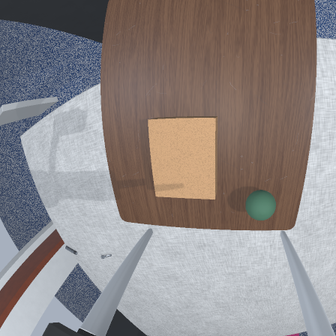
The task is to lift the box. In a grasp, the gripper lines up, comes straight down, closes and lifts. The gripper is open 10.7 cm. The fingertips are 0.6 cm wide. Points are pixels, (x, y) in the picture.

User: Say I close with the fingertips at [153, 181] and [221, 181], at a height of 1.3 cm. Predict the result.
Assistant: It's held firmly, and lifts cleanly.
